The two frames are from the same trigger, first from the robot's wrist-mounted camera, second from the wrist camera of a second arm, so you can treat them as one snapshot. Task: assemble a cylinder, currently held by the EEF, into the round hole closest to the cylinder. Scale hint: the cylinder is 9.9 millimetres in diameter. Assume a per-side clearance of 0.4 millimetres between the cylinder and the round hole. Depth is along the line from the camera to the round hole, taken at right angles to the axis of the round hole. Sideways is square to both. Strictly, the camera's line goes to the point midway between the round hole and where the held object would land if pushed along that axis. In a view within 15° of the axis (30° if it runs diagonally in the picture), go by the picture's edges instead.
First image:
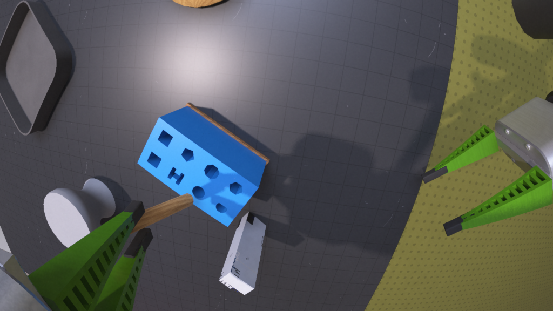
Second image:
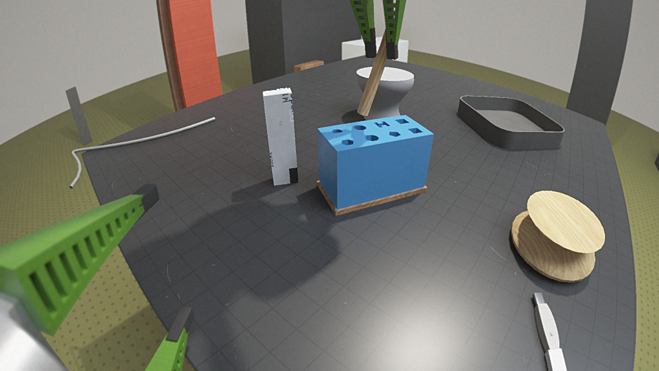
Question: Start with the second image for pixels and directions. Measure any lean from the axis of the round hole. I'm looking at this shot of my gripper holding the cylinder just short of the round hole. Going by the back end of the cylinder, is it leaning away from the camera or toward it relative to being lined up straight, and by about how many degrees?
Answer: Away from the camera, 5°
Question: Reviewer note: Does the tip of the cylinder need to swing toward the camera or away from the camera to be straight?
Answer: The tip needs to swing 5° away from the camera.
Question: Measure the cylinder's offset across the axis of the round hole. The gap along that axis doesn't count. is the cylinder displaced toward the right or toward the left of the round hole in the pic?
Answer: toward the right
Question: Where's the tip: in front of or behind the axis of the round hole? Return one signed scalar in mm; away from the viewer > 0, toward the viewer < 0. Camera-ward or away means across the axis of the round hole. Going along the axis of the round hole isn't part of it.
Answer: 4
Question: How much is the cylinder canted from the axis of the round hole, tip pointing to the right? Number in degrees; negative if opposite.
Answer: -17
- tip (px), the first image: (188, 199)
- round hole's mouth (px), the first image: (198, 192)
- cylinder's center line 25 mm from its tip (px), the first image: (168, 208)
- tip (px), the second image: (362, 113)
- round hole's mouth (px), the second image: (360, 127)
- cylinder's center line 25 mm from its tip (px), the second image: (371, 87)
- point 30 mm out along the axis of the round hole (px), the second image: (361, 95)
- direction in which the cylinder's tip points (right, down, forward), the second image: [-0.27, 0.82, 0.50]
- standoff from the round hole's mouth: 12 mm
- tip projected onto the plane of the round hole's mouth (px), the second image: (361, 125)
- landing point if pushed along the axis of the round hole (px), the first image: (193, 192)
